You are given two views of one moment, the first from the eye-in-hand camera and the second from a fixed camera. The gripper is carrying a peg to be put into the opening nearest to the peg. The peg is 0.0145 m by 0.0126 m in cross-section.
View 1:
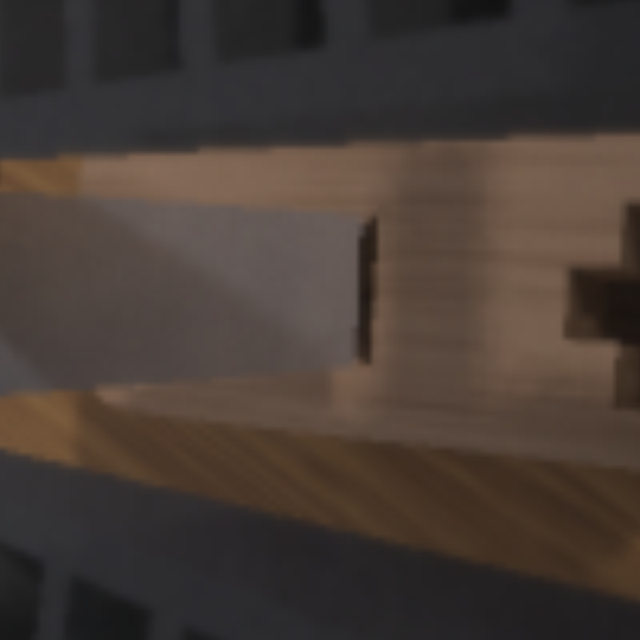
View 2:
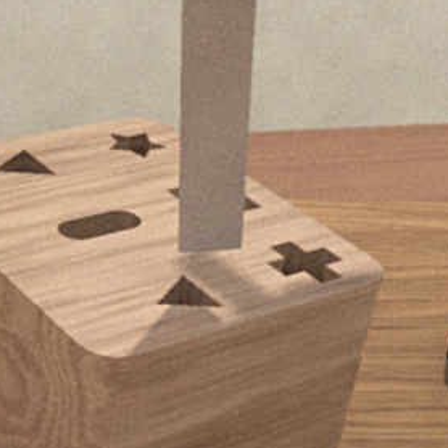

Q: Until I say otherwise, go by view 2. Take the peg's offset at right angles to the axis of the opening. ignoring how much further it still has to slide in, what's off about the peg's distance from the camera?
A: it's too far
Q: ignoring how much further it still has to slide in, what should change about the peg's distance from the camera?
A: make it closer
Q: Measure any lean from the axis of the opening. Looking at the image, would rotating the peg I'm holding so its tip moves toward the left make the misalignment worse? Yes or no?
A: No
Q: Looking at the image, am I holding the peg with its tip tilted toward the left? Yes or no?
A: No
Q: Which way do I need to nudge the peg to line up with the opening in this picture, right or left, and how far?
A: Left, 2.6 mm
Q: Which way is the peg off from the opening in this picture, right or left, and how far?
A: Right, 2.6 mm
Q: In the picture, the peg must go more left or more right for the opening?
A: More left
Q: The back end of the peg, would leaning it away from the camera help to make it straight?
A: Yes
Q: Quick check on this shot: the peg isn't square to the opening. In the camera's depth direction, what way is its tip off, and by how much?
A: Away from the camera, 9°
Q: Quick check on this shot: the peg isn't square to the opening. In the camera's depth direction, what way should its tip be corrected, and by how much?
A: Toward the camera, 9°
